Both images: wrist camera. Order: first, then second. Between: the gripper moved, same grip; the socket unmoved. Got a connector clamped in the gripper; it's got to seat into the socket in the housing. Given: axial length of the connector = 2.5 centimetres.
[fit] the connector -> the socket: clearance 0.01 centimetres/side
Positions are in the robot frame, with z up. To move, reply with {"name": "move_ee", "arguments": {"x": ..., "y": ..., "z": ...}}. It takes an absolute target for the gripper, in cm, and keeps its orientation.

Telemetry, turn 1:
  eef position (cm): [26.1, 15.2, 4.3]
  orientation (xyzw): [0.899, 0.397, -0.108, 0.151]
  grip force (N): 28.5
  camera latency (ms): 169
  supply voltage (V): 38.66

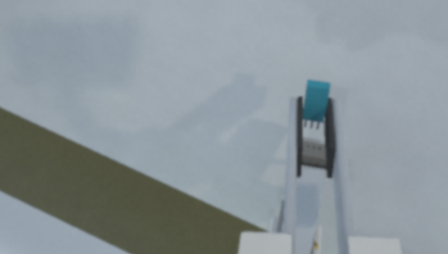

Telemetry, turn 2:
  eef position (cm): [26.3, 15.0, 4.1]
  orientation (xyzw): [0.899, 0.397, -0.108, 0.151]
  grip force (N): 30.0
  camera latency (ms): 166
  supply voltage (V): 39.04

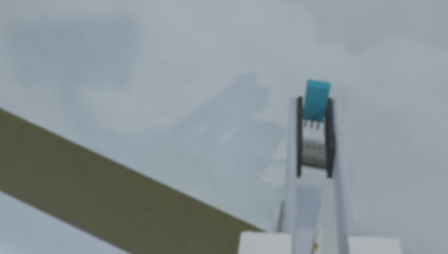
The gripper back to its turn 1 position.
{"name": "move_ee", "arguments": {"x": 26.1, "y": 15.2, "z": 4.3}}
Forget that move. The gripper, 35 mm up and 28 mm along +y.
{"name": "move_ee", "arguments": {"x": 26.3, "y": 17.8, "z": 7.6}}
